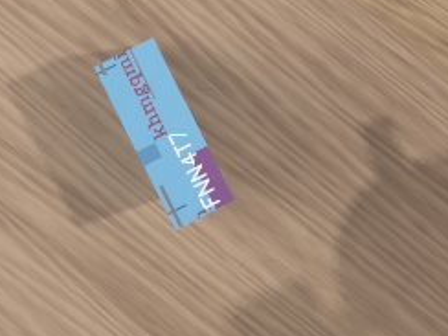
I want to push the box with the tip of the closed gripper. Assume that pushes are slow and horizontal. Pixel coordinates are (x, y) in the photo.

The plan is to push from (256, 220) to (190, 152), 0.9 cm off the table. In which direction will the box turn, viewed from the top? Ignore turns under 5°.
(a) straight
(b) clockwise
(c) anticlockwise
a
